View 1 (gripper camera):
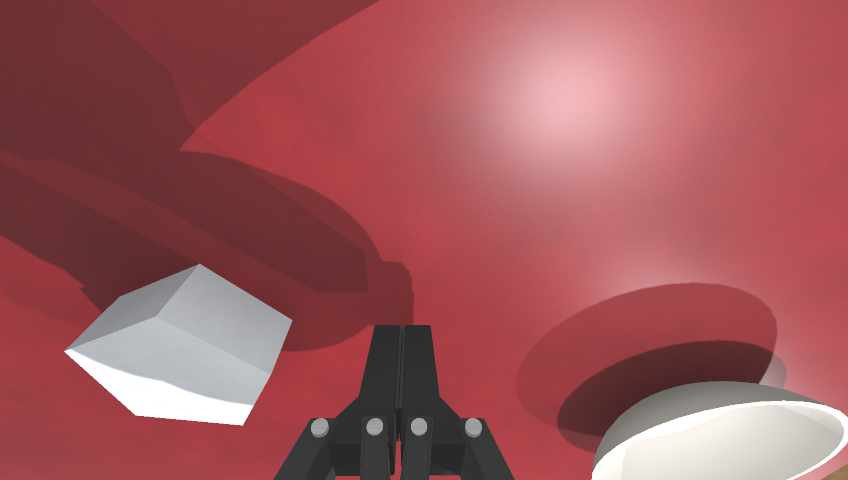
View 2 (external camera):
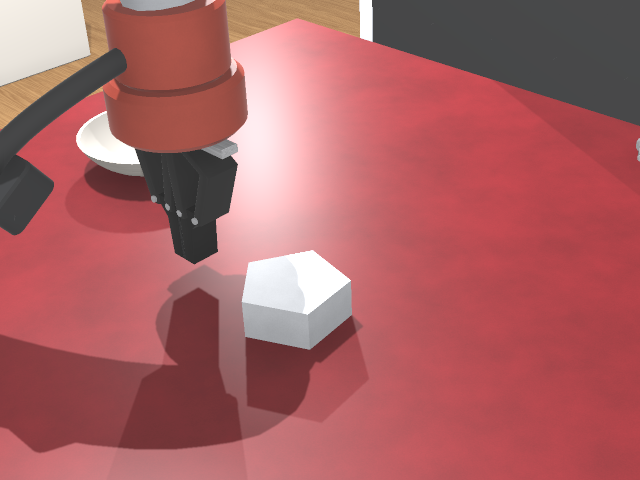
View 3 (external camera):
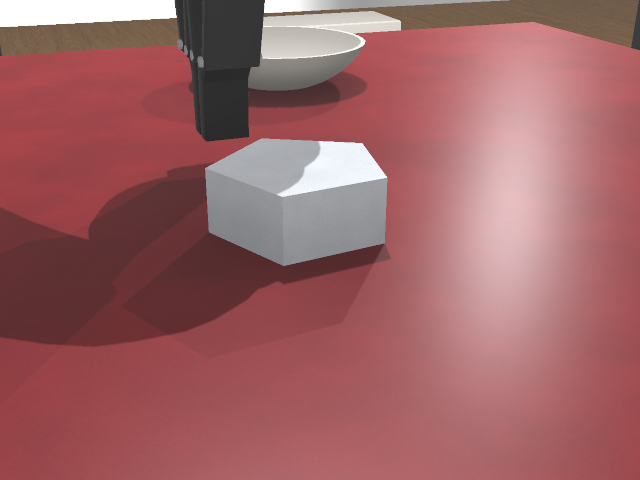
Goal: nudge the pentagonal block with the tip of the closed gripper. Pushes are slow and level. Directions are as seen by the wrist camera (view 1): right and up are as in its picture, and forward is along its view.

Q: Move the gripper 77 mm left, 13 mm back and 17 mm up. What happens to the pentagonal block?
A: It slides, and turns counterclockwise by about 25° (seen from above).

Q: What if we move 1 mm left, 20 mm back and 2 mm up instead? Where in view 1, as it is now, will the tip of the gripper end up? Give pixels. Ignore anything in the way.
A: (397, 355)
